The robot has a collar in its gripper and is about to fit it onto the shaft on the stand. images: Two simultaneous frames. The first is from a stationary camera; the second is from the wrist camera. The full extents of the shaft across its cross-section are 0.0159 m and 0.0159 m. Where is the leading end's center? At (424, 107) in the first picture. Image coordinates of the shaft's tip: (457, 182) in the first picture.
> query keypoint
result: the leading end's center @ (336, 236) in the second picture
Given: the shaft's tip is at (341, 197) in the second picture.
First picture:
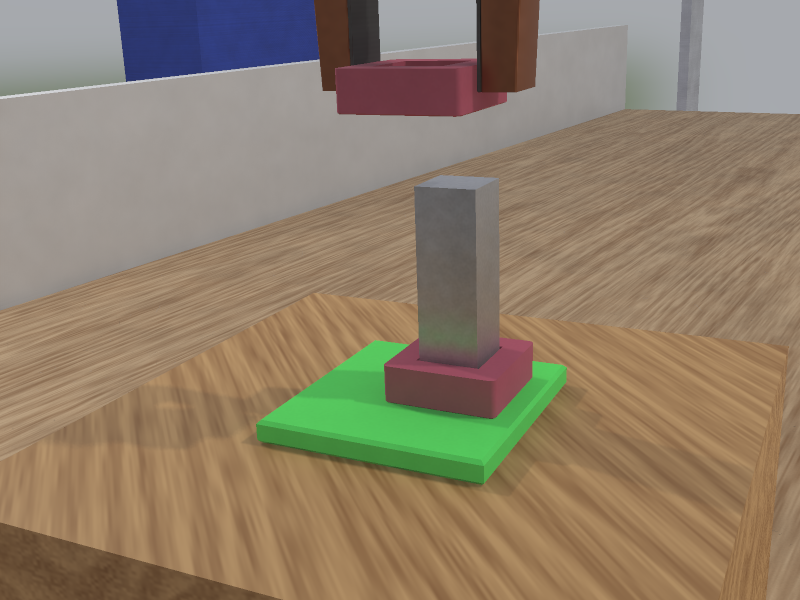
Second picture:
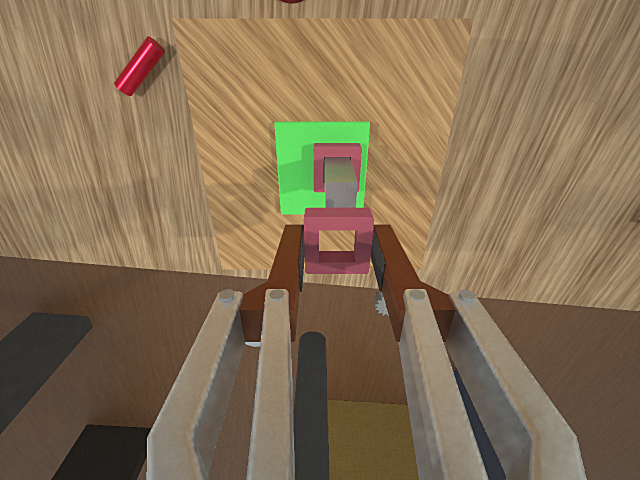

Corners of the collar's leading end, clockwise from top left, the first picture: (334, 114), (394, 100), (508, 101), (460, 117)
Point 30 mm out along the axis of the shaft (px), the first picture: (455, 56)
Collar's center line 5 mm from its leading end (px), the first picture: (423, 85)
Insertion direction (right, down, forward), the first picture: [0.03, 0.95, 0.30]
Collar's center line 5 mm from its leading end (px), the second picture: (337, 241)
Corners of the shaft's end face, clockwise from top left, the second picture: (325, 182), (357, 182), (355, 211), (325, 211)
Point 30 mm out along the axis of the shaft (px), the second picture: (345, 224)
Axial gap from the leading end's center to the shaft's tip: 19.2 mm
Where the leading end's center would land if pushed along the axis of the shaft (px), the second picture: (335, 218)
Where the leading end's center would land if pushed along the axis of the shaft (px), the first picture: (426, 190)
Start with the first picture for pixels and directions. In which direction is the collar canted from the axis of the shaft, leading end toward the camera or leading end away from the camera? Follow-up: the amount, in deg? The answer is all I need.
0 degrees
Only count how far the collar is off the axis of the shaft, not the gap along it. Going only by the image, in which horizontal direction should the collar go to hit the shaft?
Rightward
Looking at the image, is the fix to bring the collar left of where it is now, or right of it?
The fix is to bring it right.
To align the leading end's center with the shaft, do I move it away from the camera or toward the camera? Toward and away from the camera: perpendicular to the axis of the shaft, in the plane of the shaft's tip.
Away
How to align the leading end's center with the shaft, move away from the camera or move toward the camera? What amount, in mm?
Away, 9.9 mm
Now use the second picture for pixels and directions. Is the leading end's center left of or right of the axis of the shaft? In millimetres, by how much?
Left, 4.5 mm
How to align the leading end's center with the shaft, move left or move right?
Right
